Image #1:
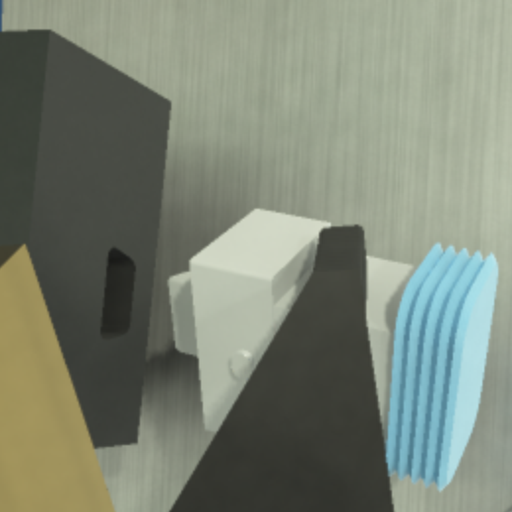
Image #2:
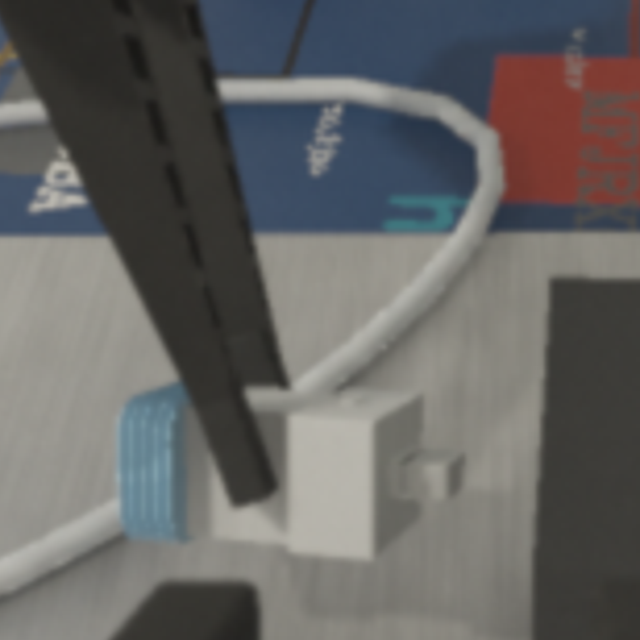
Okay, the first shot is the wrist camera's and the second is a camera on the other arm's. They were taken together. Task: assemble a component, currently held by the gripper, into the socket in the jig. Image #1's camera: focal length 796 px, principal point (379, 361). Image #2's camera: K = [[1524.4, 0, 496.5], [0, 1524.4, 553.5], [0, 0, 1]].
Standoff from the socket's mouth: 14.7 mm
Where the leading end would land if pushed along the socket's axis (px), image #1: (112, 301)
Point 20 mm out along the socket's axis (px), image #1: (213, 303)
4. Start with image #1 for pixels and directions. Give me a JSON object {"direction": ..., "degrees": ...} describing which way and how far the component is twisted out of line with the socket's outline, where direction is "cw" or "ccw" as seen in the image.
{"direction": "ccw", "degrees": 32}
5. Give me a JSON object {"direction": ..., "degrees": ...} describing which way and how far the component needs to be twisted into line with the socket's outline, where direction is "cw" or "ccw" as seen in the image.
{"direction": "cw", "degrees": 32}
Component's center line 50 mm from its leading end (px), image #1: (451, 370)
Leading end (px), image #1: (181, 307)
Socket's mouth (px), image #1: (118, 295)
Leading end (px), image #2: (455, 476)
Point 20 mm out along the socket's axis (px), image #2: (424, 488)
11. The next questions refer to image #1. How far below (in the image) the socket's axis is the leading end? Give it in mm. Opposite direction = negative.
1.3
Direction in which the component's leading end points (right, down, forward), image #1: [-0.94, -0.22, 0.25]
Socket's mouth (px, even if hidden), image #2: (541, 492)
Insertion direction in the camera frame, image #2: [1.00, 0.03, -0.05]
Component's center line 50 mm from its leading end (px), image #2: (177, 456)
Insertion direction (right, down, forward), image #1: [-0.94, -0.10, 0.32]
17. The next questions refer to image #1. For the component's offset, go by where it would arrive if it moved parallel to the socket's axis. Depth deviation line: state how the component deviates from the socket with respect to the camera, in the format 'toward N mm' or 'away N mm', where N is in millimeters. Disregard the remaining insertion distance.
toward 1.7 mm
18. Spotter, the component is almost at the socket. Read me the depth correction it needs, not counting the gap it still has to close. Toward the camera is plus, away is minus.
-1.7 mm
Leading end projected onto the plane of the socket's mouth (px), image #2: (542, 479)
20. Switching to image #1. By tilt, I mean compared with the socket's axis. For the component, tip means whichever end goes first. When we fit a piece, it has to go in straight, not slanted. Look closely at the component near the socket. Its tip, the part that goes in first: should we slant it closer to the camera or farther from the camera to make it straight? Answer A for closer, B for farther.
B
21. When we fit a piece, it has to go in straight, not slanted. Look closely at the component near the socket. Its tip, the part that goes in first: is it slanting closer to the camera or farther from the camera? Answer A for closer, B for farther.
A
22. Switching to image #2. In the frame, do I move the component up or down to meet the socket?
down
